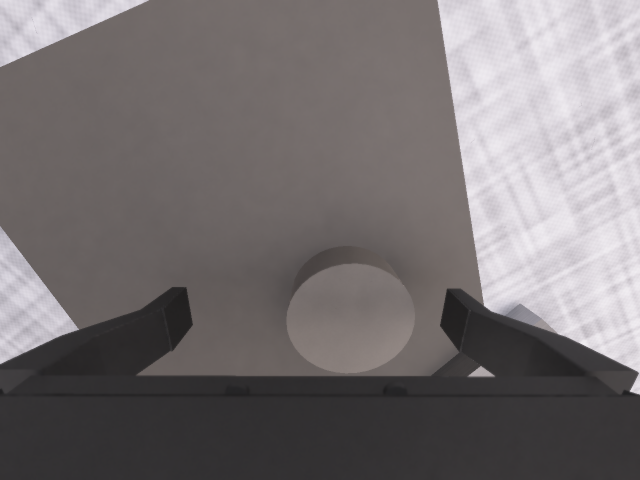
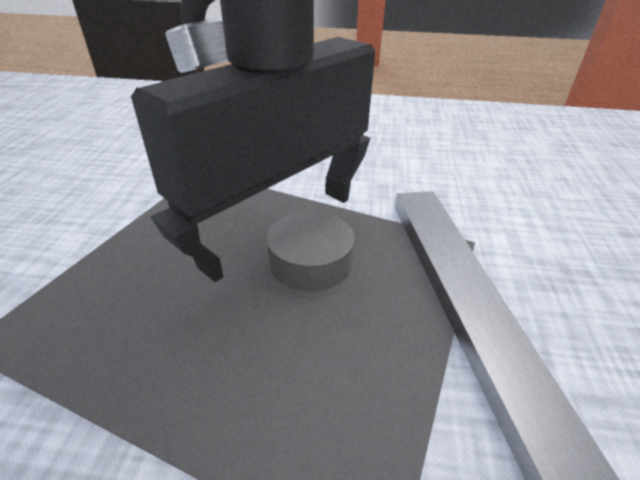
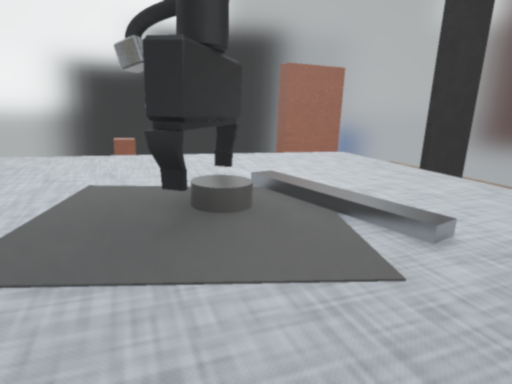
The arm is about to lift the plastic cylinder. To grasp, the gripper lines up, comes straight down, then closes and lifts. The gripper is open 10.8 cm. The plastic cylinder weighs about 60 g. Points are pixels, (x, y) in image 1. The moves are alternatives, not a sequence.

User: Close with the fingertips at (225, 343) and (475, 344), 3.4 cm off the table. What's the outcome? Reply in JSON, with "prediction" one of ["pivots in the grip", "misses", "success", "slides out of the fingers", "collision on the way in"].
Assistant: {"prediction": "misses"}

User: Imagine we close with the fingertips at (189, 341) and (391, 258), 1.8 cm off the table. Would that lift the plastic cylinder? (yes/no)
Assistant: no

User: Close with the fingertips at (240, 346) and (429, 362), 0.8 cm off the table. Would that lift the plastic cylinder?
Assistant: No.

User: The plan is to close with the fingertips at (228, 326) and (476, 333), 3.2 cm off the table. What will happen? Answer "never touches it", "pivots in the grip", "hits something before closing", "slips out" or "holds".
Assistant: never touches it

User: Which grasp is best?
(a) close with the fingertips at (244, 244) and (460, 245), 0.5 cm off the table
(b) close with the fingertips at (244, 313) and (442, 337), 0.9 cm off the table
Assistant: (b)
